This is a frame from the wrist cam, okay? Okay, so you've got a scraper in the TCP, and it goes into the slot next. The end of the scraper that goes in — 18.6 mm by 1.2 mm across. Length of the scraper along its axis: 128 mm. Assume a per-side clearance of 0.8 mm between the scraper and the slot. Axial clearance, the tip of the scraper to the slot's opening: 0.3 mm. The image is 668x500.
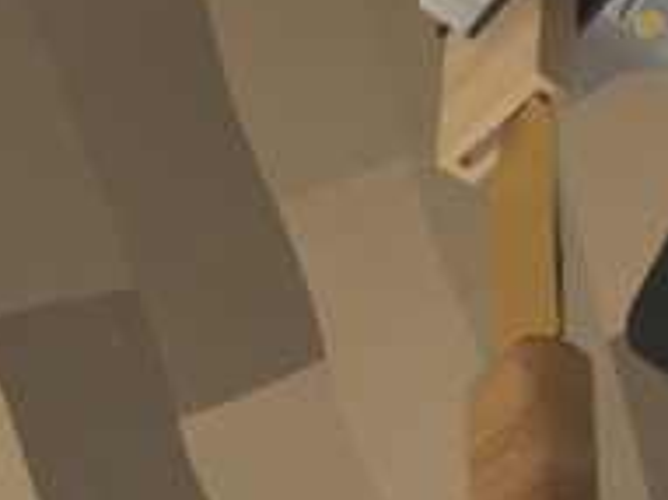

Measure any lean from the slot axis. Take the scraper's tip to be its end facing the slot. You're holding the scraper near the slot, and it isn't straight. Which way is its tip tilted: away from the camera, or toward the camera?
toward
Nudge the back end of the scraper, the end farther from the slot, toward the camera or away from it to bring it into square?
Toward the camera
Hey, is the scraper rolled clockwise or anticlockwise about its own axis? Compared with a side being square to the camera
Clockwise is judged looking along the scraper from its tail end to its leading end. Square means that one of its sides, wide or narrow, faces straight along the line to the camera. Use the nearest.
clockwise
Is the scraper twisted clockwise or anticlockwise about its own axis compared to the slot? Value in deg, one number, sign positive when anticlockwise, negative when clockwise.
11
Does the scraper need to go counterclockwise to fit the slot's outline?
No
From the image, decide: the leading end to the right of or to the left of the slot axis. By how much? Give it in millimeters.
right, 2.4 mm
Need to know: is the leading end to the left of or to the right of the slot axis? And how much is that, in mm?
right, 2.4 mm
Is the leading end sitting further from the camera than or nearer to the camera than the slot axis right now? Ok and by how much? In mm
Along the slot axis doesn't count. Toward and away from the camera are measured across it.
nearer, 3.7 mm
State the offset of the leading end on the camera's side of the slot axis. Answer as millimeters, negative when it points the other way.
3.7
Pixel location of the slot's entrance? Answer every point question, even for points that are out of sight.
(502, 132)
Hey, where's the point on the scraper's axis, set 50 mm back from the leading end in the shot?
(529, 436)
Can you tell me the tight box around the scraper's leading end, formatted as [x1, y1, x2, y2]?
[501, 94, 538, 137]
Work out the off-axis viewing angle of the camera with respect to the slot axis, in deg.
49 degrees
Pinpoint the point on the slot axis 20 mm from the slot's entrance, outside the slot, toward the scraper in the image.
(495, 246)
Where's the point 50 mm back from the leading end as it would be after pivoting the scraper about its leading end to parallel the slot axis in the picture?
(502, 425)
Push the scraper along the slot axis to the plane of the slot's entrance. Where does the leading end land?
(519, 114)
